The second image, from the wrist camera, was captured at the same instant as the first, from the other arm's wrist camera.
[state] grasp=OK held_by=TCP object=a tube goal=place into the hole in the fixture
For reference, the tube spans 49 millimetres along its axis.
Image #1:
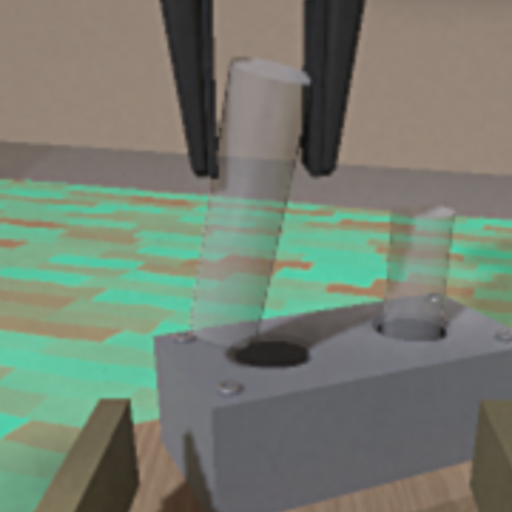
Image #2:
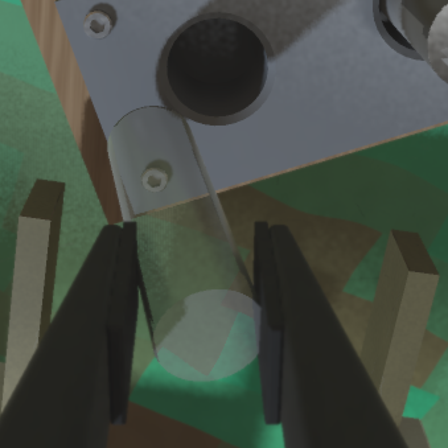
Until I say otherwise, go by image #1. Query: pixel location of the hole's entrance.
(273, 350)
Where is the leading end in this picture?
(223, 332)
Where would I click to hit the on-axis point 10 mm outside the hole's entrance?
(273, 307)
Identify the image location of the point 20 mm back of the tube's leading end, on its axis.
(240, 239)
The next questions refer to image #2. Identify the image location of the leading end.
(149, 141)
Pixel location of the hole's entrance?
(217, 70)
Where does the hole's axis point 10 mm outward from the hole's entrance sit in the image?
(218, 86)
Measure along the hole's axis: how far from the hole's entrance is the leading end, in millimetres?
8 mm
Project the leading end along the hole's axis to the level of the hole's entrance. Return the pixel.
(151, 125)
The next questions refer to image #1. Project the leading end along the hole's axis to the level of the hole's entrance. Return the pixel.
(224, 370)
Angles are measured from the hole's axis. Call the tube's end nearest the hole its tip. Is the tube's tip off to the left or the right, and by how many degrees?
The left, 11.2°
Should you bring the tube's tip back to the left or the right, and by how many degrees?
The right, 11.2°
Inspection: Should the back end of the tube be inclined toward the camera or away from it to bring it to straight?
The back end should be inclined 8.3° away from the camera.
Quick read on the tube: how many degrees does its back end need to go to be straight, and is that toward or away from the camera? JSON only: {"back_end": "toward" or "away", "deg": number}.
{"back_end": "away", "deg": 8.3}
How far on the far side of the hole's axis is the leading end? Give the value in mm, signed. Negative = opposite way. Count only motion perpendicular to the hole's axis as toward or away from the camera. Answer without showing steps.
-10
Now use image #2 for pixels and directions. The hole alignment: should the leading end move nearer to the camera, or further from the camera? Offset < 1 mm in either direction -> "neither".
Nearer
